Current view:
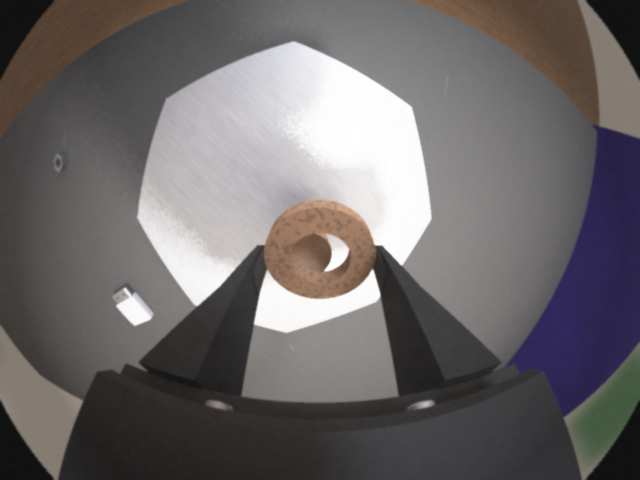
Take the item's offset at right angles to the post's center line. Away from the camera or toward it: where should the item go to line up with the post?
Away from it

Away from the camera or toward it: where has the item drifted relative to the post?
Toward it

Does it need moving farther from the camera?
Yes.

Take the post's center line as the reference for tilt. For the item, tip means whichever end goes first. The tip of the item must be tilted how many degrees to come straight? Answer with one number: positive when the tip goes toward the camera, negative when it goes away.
-4°

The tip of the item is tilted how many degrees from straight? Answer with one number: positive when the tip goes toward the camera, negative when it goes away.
+4°

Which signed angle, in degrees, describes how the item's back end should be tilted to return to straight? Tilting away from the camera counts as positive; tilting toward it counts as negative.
-4°

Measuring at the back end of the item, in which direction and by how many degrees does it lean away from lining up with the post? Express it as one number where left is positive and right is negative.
+9°

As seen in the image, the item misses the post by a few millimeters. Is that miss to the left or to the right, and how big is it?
To the right, 7 mm

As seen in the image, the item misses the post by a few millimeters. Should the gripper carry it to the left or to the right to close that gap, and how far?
To the left, 7 mm
